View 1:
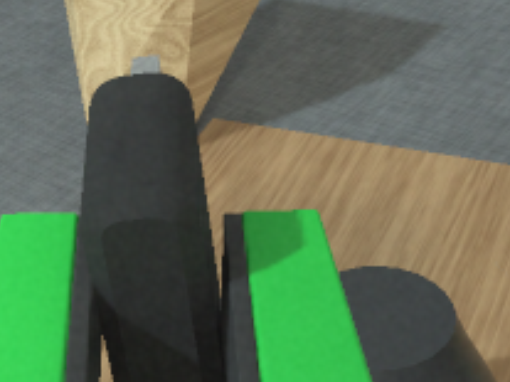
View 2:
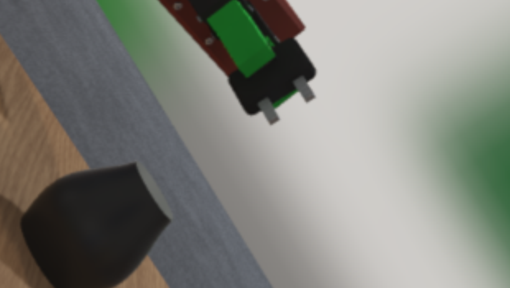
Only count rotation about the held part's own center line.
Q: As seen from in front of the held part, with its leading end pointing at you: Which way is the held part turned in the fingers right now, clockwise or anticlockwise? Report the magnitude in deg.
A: Clockwise, 7°

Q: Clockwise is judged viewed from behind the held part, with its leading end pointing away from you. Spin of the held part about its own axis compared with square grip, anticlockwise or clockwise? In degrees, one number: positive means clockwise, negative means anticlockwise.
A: -7

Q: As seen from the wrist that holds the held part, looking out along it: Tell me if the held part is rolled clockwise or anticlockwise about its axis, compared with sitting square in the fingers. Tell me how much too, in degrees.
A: Anticlockwise, 7°

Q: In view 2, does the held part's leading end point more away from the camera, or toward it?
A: Toward
